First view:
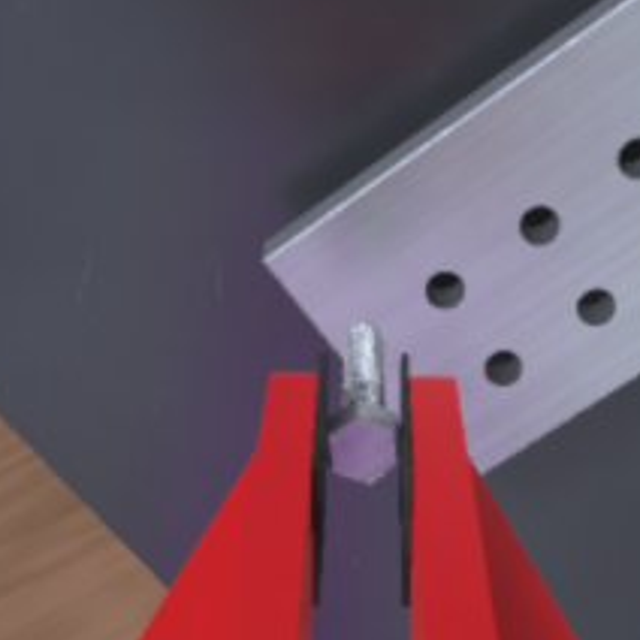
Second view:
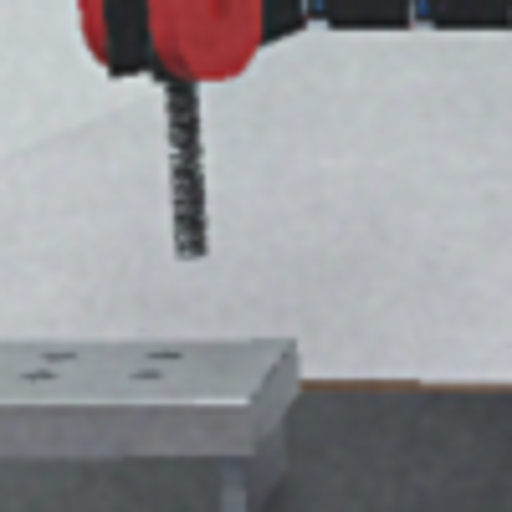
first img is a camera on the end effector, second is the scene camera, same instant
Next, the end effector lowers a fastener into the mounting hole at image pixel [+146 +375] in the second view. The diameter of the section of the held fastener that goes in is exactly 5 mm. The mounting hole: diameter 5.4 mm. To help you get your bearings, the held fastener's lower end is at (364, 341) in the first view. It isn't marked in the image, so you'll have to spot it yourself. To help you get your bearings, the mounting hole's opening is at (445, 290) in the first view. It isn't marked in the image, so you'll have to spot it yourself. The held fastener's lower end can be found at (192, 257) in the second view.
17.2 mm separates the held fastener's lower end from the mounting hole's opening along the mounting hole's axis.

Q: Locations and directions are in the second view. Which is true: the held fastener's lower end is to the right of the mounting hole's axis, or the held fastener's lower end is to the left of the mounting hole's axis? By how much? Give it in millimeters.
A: Right, 7.2 mm
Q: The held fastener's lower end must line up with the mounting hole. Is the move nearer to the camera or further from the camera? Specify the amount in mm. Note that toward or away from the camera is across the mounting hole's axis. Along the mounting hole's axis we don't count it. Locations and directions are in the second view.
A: Further, 7.8 mm
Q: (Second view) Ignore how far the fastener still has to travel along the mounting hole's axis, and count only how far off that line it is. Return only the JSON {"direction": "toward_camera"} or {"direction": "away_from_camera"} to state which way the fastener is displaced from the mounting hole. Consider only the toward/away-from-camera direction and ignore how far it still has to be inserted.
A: {"direction": "toward_camera"}
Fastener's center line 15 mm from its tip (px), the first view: (363, 392)
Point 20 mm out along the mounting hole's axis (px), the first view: (452, 350)
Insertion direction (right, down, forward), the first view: [-0.06, -0.53, 0.85]
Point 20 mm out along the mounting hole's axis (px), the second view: (136, 228)
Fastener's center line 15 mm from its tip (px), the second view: (185, 143)
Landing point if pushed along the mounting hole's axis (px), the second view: (199, 384)
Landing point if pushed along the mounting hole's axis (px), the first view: (364, 289)
